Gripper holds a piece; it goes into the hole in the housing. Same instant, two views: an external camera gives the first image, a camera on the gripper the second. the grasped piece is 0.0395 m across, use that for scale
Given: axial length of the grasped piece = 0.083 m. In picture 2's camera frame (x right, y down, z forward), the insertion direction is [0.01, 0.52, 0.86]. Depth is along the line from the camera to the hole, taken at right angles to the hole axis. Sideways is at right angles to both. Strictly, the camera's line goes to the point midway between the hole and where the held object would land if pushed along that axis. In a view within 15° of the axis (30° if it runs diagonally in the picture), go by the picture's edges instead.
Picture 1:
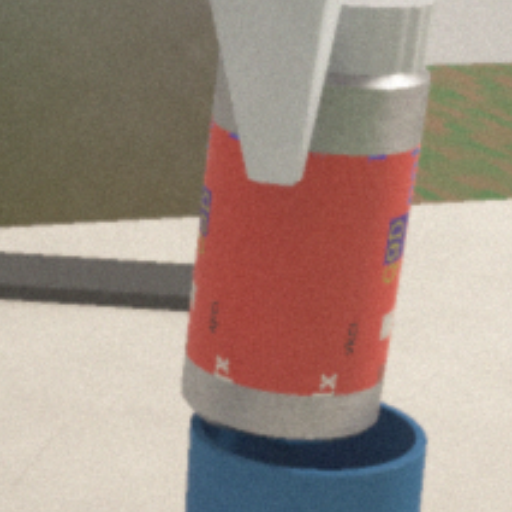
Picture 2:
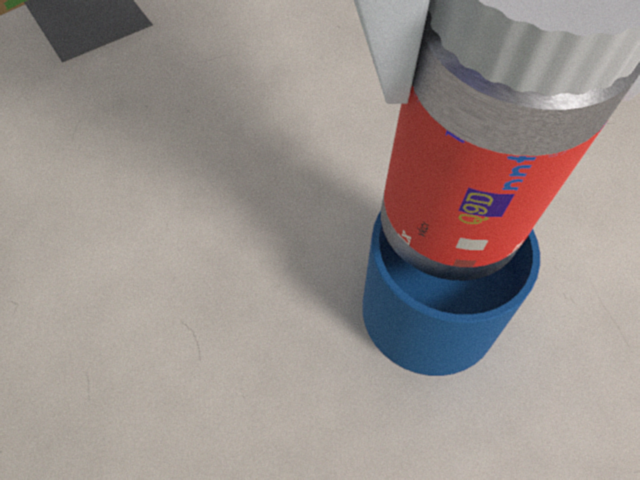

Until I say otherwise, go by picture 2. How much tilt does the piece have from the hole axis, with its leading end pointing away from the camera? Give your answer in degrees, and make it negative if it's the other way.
3

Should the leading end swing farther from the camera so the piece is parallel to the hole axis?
No

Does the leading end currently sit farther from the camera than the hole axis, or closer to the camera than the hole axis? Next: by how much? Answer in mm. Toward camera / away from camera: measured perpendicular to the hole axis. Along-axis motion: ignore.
Farther, 5 mm

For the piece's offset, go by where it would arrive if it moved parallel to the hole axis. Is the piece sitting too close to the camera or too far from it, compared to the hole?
Too far

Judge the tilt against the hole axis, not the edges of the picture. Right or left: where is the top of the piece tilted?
right
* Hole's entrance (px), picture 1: (307, 427)
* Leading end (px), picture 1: (278, 408)
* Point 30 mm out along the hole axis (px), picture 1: (319, 283)
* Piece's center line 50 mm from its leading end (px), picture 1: (311, 164)
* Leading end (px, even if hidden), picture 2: (449, 219)
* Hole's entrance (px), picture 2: (455, 244)
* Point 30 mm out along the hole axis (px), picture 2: (480, 179)
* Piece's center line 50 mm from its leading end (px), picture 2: (500, 98)
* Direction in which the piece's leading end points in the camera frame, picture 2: [-0.01, 0.47, 0.88]
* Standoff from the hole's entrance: 3 mm
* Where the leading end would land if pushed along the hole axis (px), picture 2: (447, 226)
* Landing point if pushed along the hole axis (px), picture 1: (276, 425)
